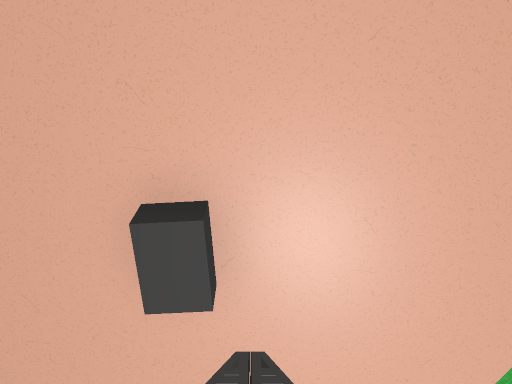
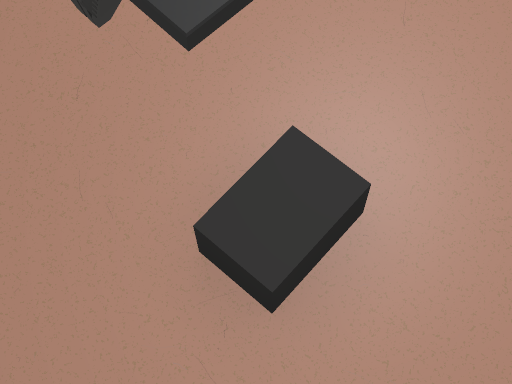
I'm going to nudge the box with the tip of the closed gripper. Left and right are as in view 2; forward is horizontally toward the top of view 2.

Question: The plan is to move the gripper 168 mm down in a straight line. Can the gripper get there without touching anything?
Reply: No.
